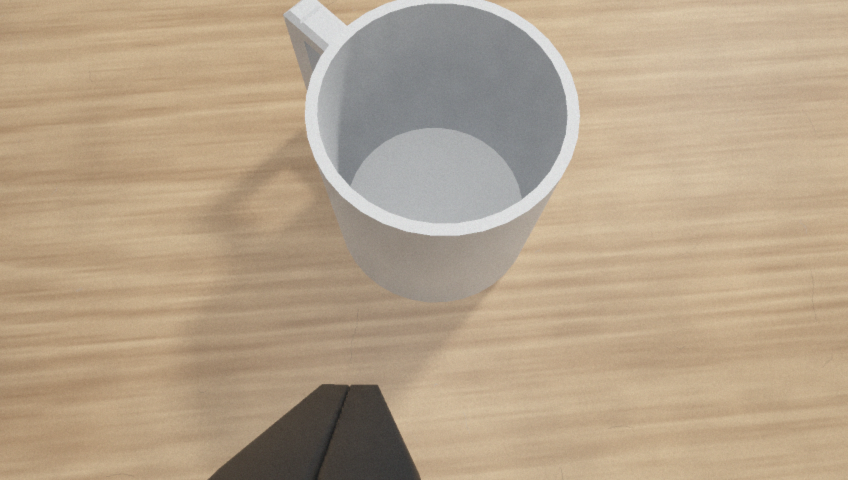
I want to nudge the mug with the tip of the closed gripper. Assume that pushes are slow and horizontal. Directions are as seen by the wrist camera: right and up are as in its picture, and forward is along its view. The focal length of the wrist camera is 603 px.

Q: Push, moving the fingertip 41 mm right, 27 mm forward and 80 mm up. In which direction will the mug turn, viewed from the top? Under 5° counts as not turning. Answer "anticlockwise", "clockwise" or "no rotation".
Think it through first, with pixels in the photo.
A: The push goes from (350, 394) to (488, 124).
In the photo, it goes mostly up.
The center of mass is at (425, 164). Projected to the push's height, it's at (426, 126).
The push's line passes right of the center of mass.
Pushing up, right of the center of mass, turns it counterclockwise.
Answer: anticlockwise
